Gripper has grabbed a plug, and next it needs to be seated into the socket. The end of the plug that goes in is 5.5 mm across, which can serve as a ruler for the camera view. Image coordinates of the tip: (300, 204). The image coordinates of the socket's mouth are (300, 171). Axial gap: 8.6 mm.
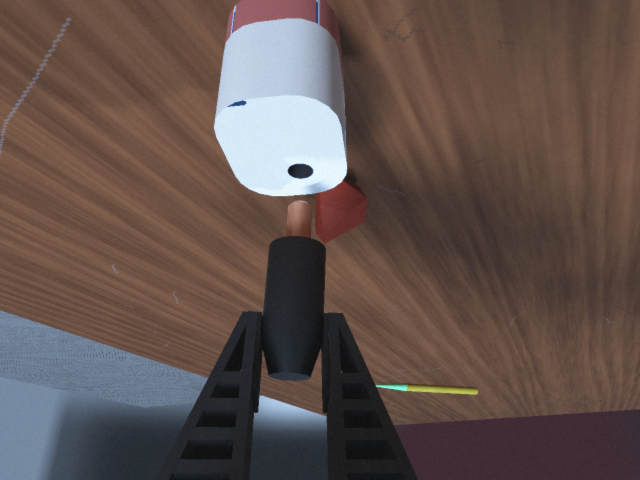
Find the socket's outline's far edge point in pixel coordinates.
(300, 178)
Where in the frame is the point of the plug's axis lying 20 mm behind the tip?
(295, 288)
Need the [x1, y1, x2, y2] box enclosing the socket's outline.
[287, 163, 313, 178]
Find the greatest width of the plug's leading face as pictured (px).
17 px
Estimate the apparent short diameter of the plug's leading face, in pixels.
9 px
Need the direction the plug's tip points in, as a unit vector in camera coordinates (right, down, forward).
[0.04, -0.90, 0.44]
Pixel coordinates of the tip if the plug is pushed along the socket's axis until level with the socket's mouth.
(301, 173)
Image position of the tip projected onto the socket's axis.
(299, 202)
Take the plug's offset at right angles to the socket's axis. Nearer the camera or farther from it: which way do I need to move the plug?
Nearer the camera.
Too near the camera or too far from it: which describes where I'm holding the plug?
Too far from it.
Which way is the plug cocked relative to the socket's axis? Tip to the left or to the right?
Right
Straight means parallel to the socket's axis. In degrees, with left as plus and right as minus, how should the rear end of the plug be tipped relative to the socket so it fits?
-2.1°
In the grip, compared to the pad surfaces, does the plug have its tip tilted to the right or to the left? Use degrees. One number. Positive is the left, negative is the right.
-2.1
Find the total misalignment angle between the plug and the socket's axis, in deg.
2.9°
